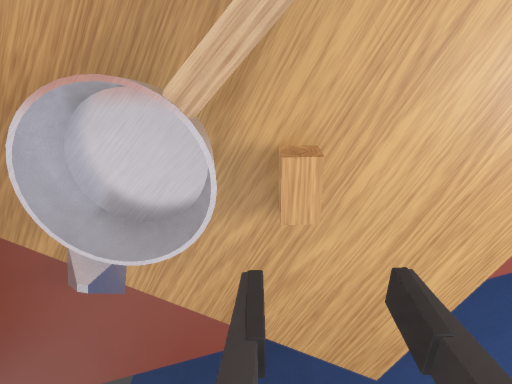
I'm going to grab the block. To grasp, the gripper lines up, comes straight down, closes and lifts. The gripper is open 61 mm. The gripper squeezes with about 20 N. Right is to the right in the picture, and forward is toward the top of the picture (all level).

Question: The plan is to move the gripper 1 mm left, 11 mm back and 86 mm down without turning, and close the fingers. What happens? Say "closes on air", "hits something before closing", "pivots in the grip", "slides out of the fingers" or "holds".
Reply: holds

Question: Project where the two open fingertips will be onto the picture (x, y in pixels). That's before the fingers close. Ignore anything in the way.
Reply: (259, 218) and (340, 217)

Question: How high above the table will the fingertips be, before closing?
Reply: 16 mm

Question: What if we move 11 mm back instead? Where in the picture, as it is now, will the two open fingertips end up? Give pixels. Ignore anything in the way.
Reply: (263, 303) and (383, 301)

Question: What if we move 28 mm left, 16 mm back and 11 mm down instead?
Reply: (210, 295) and (322, 293)

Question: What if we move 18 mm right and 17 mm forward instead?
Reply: (303, 259) and (433, 256)

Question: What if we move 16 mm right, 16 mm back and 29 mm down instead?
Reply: (288, 273) and (391, 271)

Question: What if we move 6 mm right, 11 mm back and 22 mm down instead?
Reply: (272, 275) and (379, 273)

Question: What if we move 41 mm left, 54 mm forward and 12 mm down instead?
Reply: (173, 176) and (308, 173)
